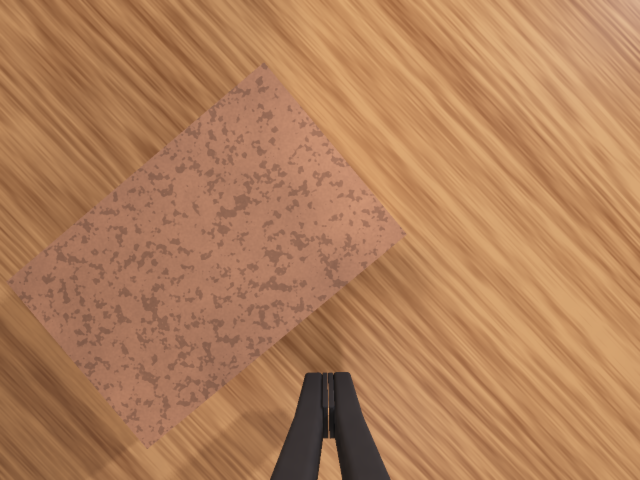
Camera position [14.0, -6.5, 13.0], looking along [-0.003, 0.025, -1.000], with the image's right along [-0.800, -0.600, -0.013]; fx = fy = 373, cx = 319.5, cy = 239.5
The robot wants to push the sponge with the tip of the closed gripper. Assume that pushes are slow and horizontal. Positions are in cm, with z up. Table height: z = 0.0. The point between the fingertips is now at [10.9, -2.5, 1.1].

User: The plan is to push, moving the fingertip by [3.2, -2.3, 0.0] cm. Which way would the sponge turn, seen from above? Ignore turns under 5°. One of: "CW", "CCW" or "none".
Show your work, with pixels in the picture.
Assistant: The push goes from [328, 386] to [291, 271].
In the picture, it goes mostly up.
The center of mass is at [218, 255].
The push's line passes right of the center of mass.
Pushing up, right of the center of mass, turns it counterclockwise.
Answer: CCW
